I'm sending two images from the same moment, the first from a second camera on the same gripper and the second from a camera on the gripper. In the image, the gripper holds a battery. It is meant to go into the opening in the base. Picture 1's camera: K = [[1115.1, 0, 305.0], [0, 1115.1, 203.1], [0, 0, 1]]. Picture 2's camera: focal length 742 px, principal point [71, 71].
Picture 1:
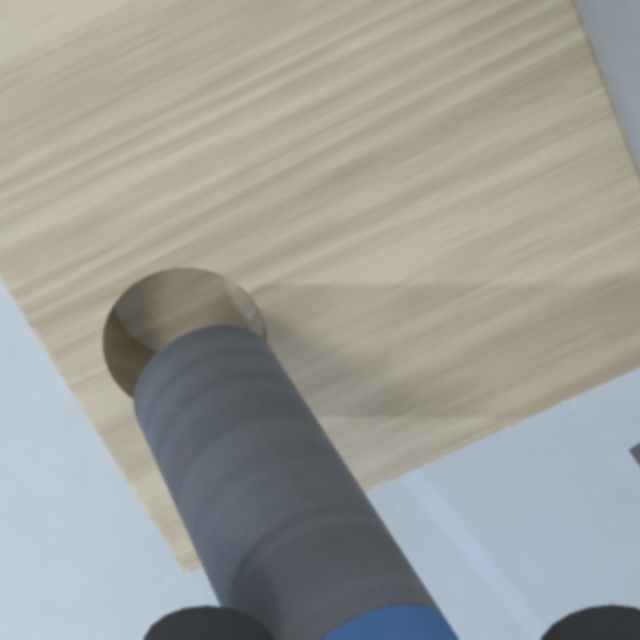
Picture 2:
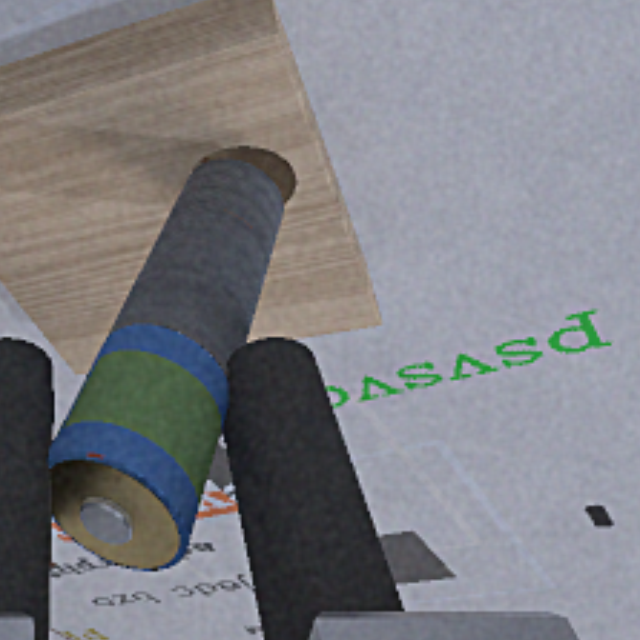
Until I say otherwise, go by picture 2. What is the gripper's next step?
Tilt the battery's rear end 15° to the right and 15° further from the camera, pivoting on its tip. Shift the battery 1.8 mm to the right and 3.0 mm further from the camera. Then push it straight in.
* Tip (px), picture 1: [205, 385]
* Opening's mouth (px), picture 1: [185, 343]
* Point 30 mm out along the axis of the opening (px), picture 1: [183, 476]
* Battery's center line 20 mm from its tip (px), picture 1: [266, 497]
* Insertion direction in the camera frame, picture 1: [-0.09, -0.33, 0.94]
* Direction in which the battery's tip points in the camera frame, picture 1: [-0.40, -0.48, 0.78]
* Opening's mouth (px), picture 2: [241, 184]
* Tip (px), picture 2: [233, 200]
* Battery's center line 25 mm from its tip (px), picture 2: [198, 287]
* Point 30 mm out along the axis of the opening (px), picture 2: [257, 320]
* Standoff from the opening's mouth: 6.5 mm
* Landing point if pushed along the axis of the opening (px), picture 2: [230, 175]
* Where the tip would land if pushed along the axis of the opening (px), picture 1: [204, 360]
